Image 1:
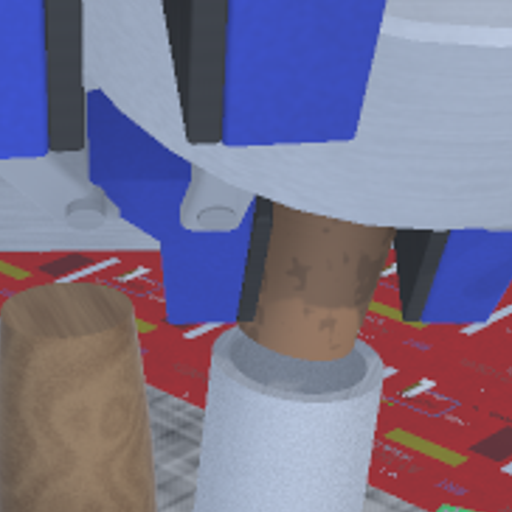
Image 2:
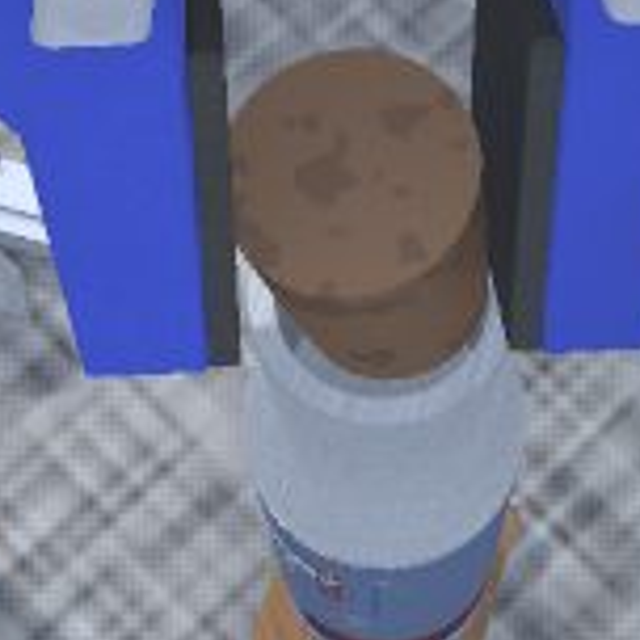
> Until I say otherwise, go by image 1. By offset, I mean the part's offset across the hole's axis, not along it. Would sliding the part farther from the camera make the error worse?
Yes

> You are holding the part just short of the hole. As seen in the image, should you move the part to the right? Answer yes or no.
Yes

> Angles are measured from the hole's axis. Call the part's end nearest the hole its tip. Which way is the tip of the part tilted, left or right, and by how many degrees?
Left, 7 degrees

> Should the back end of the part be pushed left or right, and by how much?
Left, 7°

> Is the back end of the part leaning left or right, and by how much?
Right, 7°
